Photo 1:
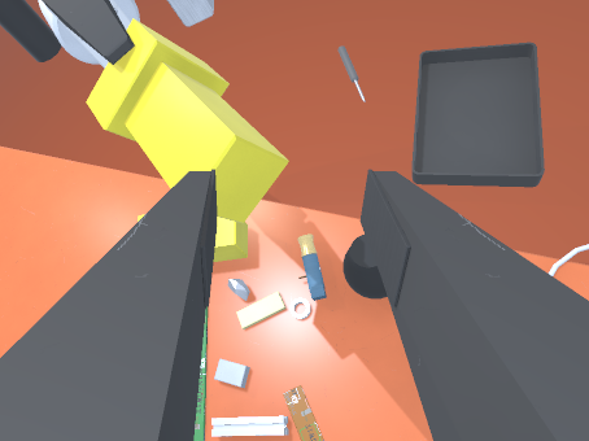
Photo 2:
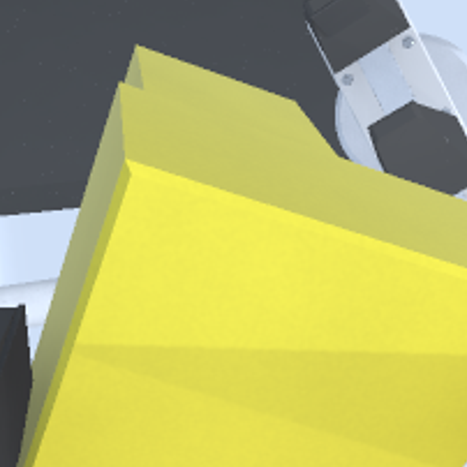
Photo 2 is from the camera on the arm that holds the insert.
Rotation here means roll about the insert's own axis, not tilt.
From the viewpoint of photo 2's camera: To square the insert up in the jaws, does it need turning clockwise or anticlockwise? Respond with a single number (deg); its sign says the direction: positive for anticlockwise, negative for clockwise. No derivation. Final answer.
20
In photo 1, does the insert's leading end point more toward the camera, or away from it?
Toward
